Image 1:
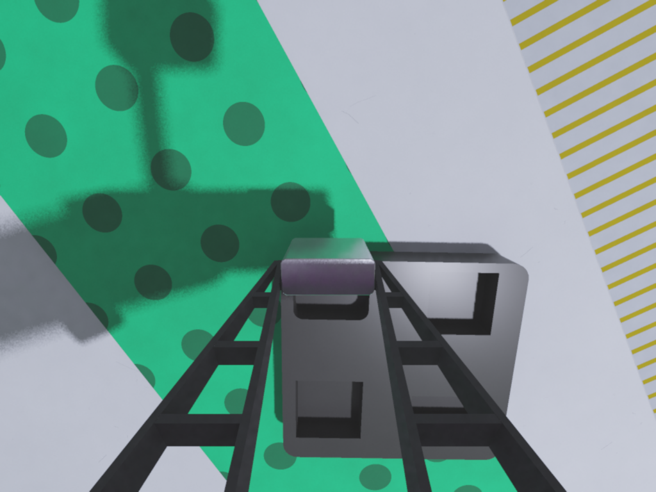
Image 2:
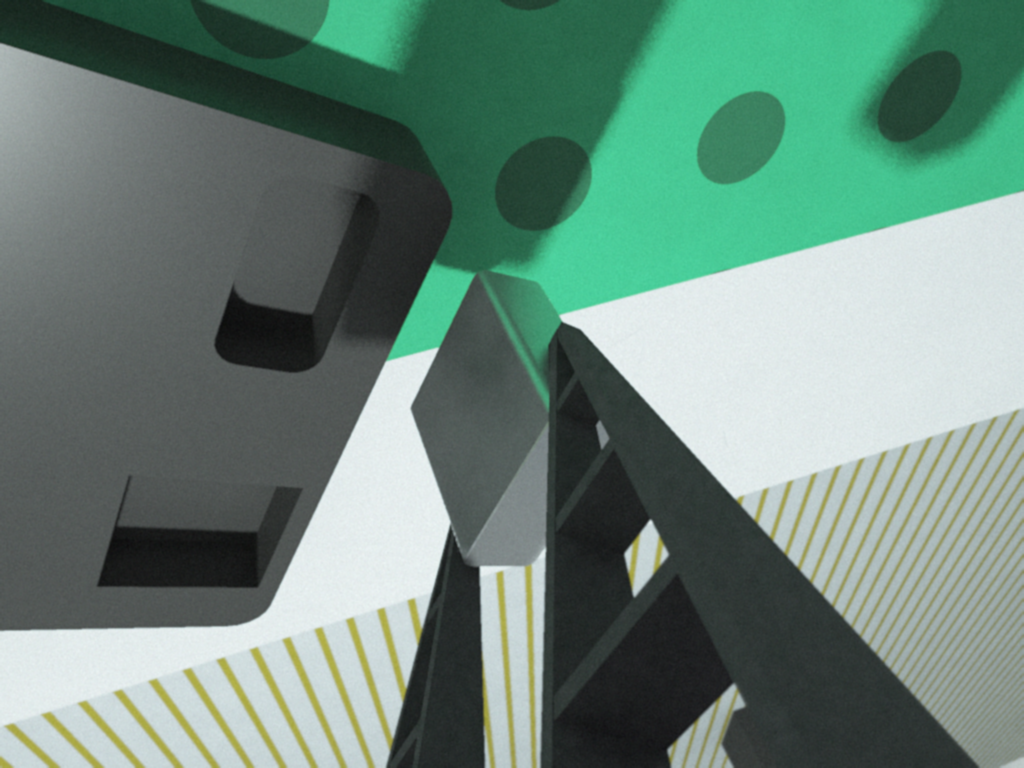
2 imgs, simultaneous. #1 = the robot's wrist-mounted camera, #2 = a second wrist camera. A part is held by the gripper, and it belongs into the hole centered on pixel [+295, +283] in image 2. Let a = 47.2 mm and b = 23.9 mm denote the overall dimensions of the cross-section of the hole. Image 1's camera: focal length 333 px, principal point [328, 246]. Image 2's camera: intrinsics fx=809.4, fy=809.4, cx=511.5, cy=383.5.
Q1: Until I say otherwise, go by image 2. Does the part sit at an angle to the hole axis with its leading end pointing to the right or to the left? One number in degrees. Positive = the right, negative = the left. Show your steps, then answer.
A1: Leading end at [473, 350]
30 mm back along its center line: [519, 447]
If it were straight, that would be at [519, 447]
The difference has a component of 0.0 px to the left
At about 5.22 px/mm, that's 0.0 / 5.22 = 0.0 mm
Its back end leans asin(0.0 / 30) = 0° that way
=> 0

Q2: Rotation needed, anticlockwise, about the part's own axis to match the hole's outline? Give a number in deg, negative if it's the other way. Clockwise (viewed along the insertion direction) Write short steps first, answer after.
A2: Across its leading end, its midline runs from [439, 344] to [505, 355]
Matched to the hole, that would run from [440, 343] to [505, 355]
So it's rolled about 1° anticlockwise
=> -1

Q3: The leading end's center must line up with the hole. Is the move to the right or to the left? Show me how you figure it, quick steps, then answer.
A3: Leading end at [473, 350], hole at [295, 283]
Gap along the axis ≈ 16.5 mm
Pushed straight in, it lands at [452, 305]
Its miss has a component of 139.4 px to the right
Scale that way ≈ 4.6 px/mm
Offset = 139.4 / 4.6 = 30.3 mm
=> Left

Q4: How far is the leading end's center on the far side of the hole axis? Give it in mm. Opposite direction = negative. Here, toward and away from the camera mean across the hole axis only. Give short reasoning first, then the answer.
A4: Image 2: leading end at [473, 350], hole at [295, 283]
Image 1: leading end at [327, 252], hole at [331, 302]
Let g be the gap along the axis, d the offset away from image 2's camera, and s the offset to the right in image 2
s ≈ 30.3 mm
In image 2 it looks 21.6 mm out along the axis: 0.57 g + 0.81 d - 0.12 s = 21.6
In image 1 it looks -26.9 mm out along the axis: 0.39 g - 0.53 d - 0.76 s = -26.9
Solving: g = 16.6 mm, d = 19.5 mm
=> 19.5

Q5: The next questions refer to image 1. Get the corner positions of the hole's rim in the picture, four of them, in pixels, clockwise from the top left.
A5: [293, 283], [370, 284], [368, 320], [293, 319]

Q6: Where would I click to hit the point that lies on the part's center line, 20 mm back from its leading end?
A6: [327, 262]

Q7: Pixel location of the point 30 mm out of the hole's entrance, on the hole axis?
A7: [331, 324]

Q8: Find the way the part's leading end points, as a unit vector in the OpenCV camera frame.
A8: [0.00, -0.23, 0.97]

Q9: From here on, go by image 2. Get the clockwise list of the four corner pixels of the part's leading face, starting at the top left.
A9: [477, 267], [544, 282], [470, 420], [406, 413]

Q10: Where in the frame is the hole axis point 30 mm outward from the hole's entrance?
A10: [318, 375]

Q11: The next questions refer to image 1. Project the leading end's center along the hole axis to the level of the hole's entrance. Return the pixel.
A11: [327, 245]
